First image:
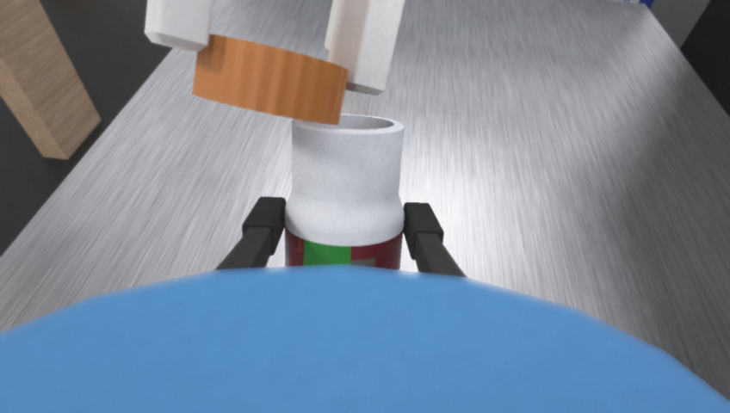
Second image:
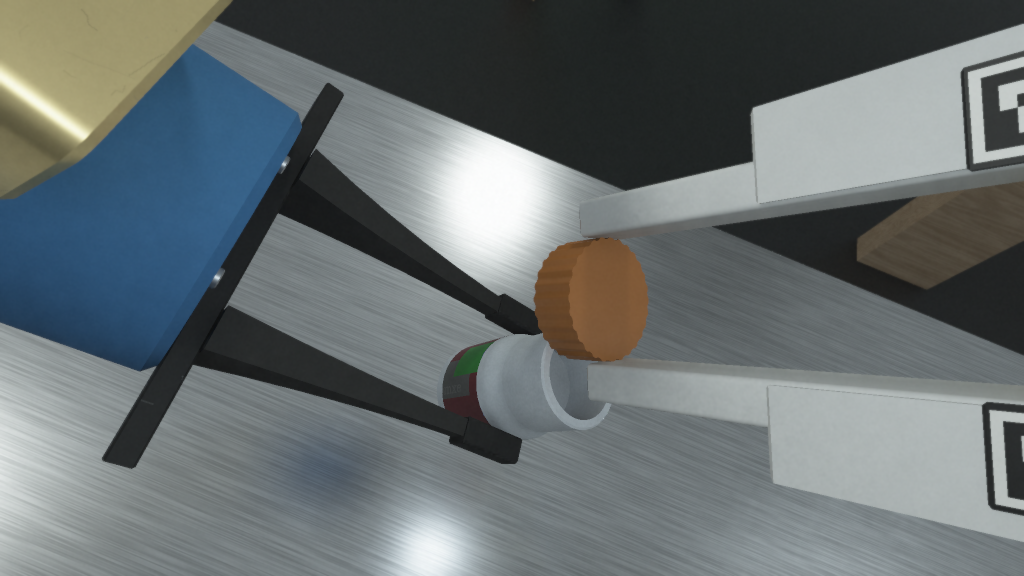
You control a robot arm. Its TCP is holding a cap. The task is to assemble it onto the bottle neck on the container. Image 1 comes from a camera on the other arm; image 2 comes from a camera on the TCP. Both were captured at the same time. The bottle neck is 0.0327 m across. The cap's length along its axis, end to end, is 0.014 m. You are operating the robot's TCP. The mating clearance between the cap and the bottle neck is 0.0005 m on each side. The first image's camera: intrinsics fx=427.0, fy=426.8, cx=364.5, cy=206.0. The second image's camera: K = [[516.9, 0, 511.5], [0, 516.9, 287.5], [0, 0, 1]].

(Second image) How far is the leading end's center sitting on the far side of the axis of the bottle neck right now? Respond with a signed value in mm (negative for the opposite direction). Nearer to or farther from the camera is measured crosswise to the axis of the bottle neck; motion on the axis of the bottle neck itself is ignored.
2.5
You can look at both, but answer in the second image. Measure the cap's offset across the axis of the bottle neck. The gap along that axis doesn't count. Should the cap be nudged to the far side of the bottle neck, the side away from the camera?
No
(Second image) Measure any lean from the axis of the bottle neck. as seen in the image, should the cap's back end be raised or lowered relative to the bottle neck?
it should be raised.
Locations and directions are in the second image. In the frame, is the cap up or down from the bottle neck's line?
It's up from the line in the frame.
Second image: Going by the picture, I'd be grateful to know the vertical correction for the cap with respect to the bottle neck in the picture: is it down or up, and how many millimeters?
Down, 23.6 mm
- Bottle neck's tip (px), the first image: (348, 121)
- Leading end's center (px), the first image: (268, 109)
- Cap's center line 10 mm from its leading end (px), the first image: (274, 70)
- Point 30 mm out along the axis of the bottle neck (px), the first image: (352, 8)
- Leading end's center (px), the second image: (576, 300)
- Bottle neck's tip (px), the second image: (580, 376)
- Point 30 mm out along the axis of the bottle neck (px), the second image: (659, 363)
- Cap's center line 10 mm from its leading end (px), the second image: (601, 299)
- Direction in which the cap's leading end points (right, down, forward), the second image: [-0.65, 0.05, 0.76]
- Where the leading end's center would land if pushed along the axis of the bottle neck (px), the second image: (568, 303)
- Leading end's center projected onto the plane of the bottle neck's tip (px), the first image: (268, 124)
